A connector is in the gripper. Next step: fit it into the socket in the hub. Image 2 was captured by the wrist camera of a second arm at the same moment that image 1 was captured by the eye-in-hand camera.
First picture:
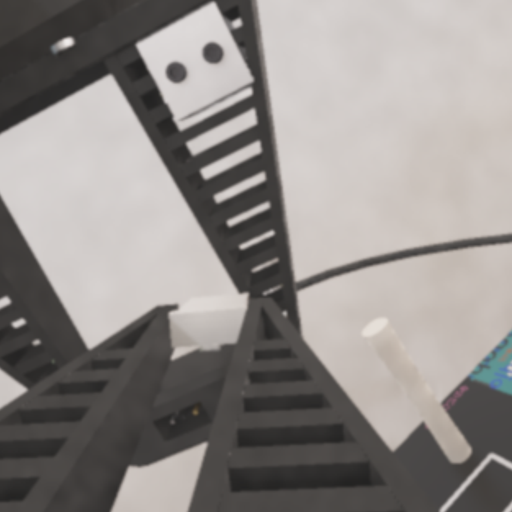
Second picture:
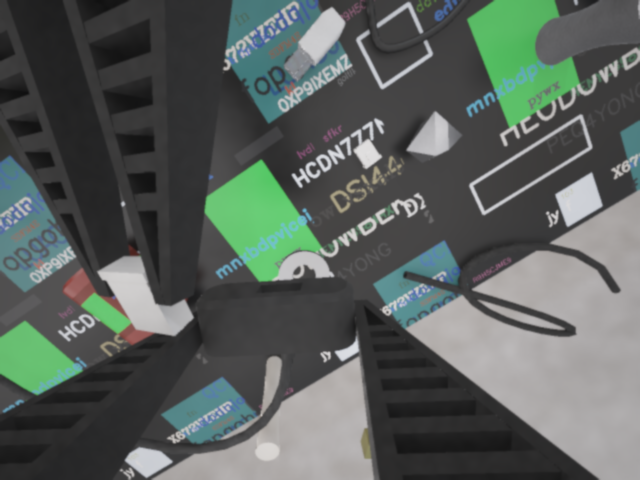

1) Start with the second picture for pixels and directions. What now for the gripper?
Swing the connector's back end 11 degrees to the right and 9 degrees further from the camera, pivoting on its leading end. Turn it 21 degrees anticlockwise, as seen from its back end. Move the connector 28.0 mm to the right and 11.4 mm further from the camera. Then guide it straight in.
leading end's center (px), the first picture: (221,308)
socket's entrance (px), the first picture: (182,422)
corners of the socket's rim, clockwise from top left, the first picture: (152,421), (200,401), (212,422), (165,442)
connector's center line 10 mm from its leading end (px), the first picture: (213,320)
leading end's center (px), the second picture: (165,324)
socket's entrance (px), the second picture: (279,287)
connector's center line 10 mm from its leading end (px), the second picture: (144,287)
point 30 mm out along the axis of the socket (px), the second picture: (266,180)
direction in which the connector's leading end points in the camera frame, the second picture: [0.21, 0.88, 0.42]
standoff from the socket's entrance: 1.6 mm
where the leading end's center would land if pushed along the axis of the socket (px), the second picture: (166,330)
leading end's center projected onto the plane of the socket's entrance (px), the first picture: (222,305)

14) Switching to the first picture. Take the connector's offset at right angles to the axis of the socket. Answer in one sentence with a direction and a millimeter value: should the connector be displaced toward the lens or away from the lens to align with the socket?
It should be displaced 30.2 mm away from the lens.

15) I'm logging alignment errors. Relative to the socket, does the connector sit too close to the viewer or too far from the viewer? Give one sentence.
It sits too close to the viewer.

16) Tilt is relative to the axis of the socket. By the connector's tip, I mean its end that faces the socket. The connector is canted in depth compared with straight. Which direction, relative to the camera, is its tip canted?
Away from the camera

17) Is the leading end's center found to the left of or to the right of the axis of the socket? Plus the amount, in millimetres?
0.1 mm right
